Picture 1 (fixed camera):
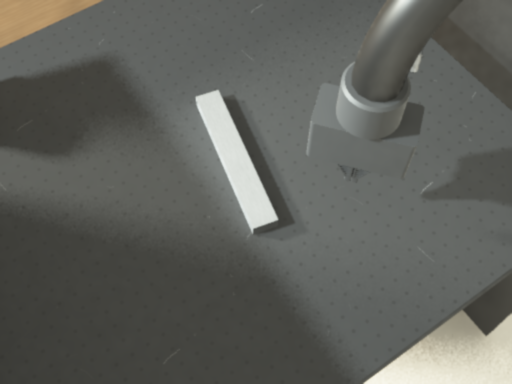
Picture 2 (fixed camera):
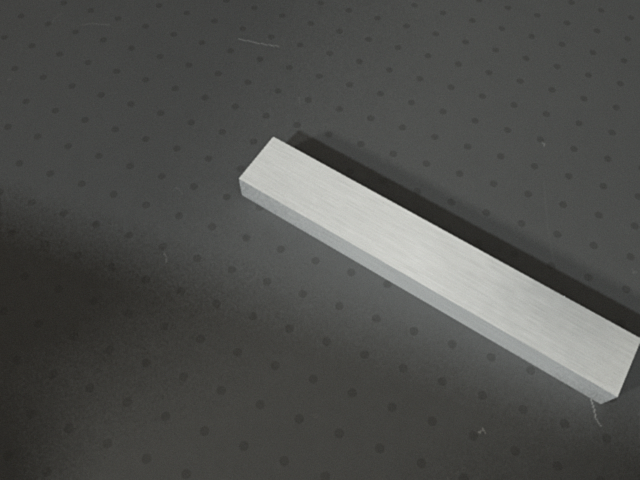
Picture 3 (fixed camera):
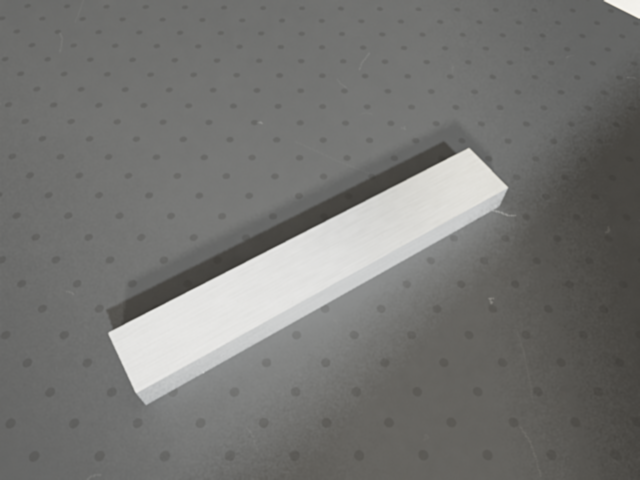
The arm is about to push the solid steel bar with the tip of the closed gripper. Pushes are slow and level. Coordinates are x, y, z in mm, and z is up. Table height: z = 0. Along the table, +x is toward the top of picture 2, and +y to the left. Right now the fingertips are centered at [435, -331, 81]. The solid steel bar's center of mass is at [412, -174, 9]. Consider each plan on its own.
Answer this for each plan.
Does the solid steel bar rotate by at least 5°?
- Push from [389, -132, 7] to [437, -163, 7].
Yes.
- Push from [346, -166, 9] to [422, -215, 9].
Yes.
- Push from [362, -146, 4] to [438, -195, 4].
Yes.
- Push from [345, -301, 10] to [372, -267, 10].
No.
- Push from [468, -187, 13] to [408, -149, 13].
Yes.
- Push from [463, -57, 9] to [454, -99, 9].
No.
